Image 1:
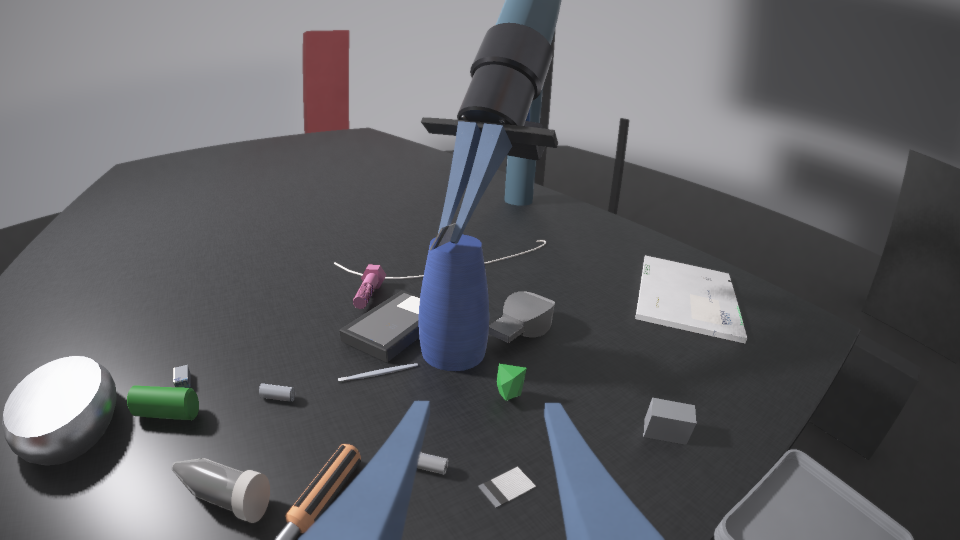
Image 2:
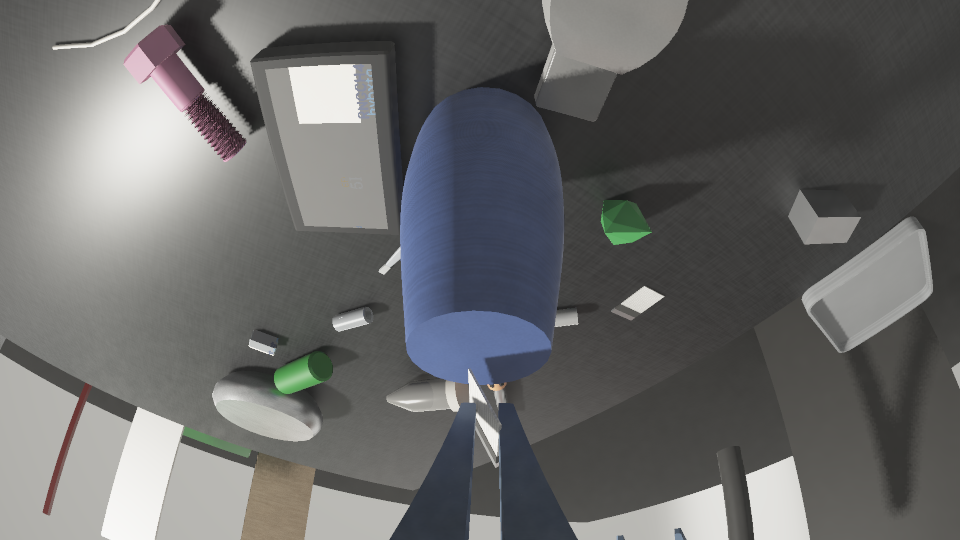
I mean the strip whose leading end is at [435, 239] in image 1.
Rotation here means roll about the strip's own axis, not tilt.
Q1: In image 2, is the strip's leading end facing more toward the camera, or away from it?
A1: Away
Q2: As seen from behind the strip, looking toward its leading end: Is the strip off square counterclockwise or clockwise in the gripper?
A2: Counterclockwise
